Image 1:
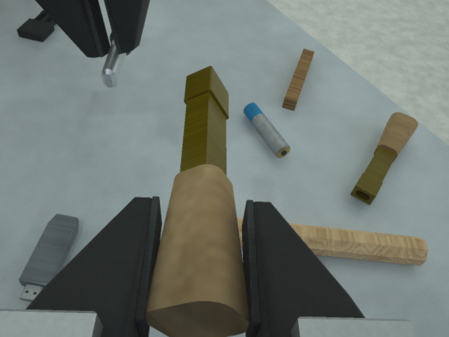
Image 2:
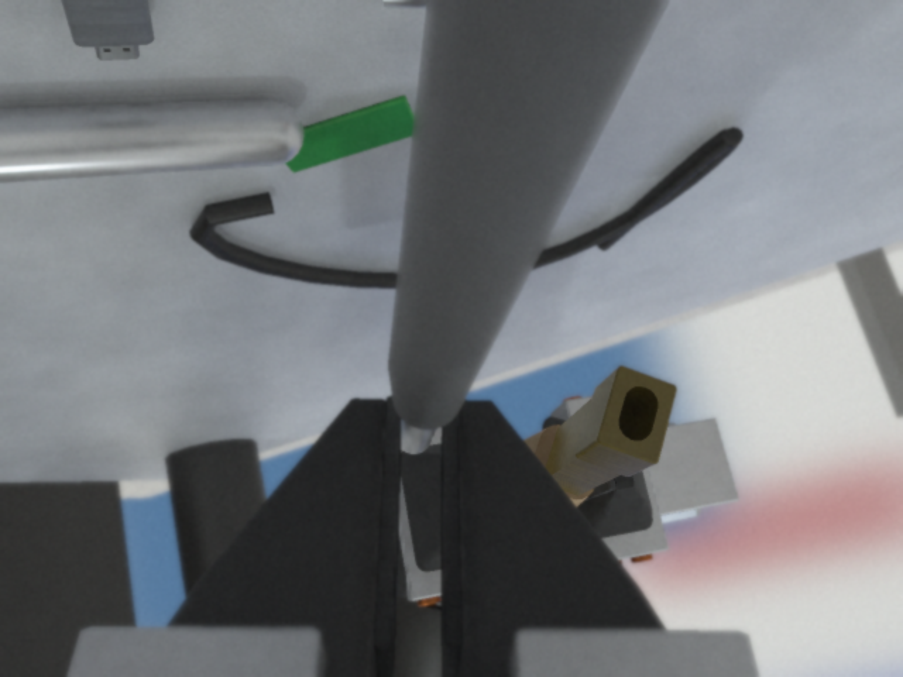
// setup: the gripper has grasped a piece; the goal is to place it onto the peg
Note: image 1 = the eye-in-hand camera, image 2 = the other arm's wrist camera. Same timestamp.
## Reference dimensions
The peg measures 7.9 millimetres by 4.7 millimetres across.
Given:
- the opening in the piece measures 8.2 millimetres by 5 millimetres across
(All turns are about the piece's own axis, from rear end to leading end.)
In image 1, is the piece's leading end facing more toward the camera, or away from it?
away
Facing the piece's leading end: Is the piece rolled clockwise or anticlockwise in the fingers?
clockwise
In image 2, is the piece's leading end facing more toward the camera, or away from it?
toward
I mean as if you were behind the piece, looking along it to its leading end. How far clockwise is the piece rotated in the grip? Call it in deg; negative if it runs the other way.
-30
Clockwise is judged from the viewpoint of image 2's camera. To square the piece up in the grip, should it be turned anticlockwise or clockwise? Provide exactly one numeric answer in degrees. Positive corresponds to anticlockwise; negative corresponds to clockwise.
+30
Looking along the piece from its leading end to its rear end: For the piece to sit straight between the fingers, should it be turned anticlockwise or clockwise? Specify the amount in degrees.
anticlockwise, 30°
